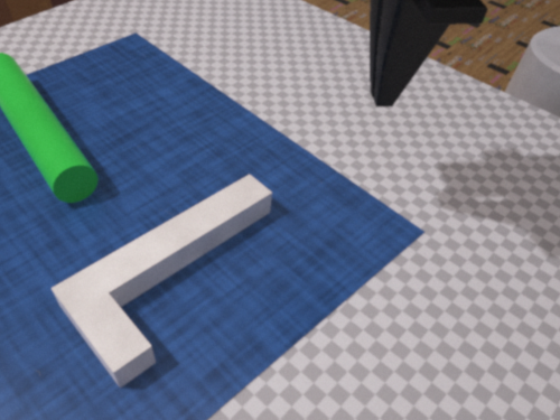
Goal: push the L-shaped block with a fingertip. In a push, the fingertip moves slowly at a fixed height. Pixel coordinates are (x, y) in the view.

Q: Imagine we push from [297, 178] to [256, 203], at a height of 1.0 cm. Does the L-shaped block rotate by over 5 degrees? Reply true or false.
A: false

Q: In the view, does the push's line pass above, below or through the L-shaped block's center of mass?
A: Through it

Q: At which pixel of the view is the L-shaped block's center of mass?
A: [160, 264]
